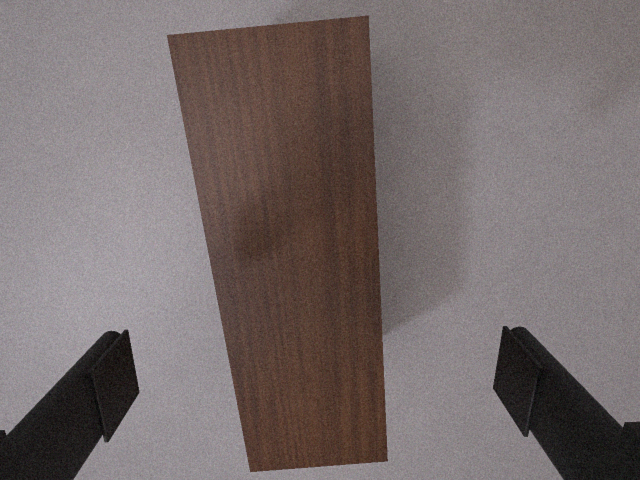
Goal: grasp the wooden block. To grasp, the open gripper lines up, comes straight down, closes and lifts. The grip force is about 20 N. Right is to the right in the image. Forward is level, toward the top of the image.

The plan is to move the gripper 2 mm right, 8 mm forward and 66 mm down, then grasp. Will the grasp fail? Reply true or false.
false

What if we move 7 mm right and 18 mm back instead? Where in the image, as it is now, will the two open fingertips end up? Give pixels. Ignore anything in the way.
[170, 416] and [513, 412]

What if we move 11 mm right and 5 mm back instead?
[178, 378] and [533, 374]
